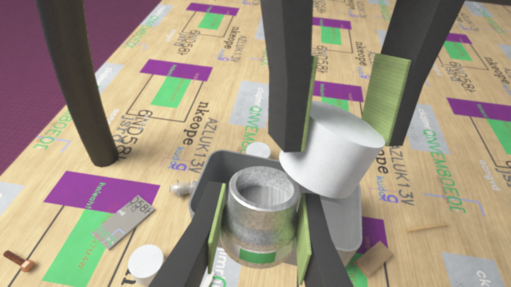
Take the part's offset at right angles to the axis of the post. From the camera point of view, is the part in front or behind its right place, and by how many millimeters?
Behind, 10.8 mm
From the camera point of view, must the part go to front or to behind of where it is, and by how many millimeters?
To front, 10.8 mm
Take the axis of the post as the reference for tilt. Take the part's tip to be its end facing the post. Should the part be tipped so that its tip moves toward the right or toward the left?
Its tip should move toward the right.
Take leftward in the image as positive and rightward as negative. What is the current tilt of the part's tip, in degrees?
14°
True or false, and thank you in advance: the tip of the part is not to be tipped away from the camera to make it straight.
False
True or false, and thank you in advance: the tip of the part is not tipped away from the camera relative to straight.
True
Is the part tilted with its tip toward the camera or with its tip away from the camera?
It's tilted 4° with its tip toward the camera.
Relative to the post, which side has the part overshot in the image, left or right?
Right
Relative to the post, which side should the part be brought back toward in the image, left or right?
Left
